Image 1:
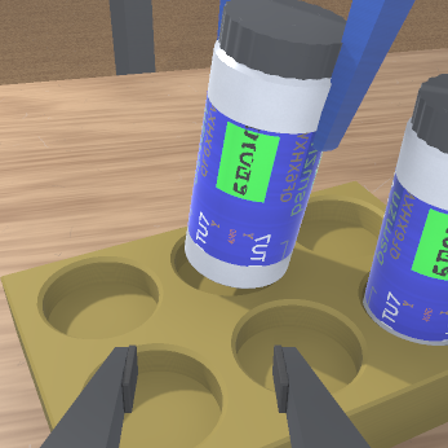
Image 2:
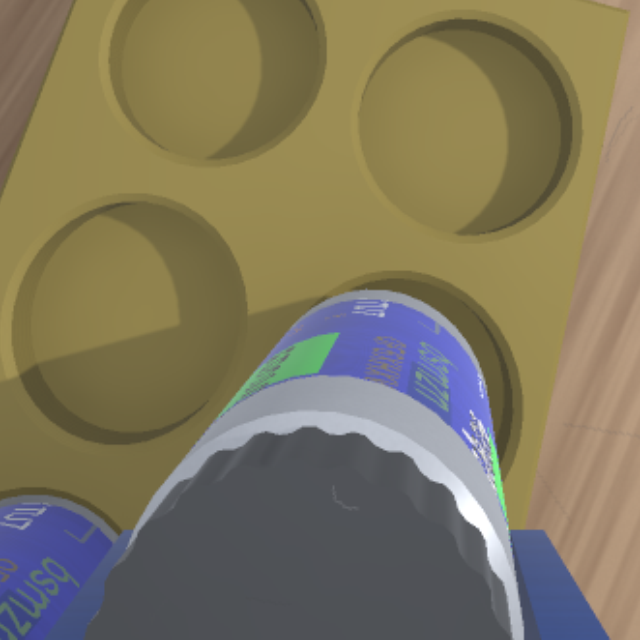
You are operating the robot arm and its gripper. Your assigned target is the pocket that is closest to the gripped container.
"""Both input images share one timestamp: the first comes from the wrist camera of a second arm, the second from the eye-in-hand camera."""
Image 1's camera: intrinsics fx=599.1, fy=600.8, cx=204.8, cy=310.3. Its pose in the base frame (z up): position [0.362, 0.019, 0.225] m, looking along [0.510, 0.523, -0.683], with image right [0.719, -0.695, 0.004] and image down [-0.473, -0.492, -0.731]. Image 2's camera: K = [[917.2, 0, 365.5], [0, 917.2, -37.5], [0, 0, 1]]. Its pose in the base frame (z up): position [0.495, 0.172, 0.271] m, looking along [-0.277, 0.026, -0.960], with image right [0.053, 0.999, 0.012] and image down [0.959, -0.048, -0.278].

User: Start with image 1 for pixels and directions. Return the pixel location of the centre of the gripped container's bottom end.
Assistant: [236, 256]
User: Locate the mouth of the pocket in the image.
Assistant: [228, 257]
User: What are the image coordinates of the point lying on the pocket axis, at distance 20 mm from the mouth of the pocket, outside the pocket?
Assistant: [229, 223]
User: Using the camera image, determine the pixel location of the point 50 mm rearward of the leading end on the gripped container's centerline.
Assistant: [256, 165]
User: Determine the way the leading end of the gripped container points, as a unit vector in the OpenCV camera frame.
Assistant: [-0.14, 0.72, 0.68]
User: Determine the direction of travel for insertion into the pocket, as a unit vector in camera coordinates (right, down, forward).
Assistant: [0.00, 0.73, 0.68]
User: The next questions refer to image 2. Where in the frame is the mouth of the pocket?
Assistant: [397, 402]
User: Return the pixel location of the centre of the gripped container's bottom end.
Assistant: [374, 406]
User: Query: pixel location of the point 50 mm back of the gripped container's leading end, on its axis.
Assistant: [352, 491]
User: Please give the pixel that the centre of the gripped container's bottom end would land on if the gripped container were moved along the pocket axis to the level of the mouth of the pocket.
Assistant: [374, 403]
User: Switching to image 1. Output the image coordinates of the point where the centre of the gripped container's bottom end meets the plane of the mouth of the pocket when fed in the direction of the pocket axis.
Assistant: [235, 261]
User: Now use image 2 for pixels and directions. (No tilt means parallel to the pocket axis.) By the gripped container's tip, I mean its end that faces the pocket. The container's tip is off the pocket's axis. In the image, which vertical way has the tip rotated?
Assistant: Up
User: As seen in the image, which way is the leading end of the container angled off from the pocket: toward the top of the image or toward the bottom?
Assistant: top
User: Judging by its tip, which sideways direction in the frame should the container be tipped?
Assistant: Left
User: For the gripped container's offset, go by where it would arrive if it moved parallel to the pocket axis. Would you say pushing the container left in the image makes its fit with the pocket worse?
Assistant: Yes
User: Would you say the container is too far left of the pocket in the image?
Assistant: Yes
